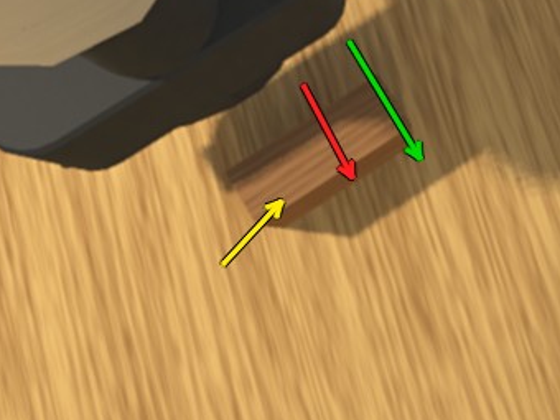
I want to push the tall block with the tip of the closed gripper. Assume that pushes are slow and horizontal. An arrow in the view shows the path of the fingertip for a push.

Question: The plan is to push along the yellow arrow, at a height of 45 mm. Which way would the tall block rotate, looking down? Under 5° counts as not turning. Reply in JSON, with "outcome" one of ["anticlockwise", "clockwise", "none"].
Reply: {"outcome": "none"}
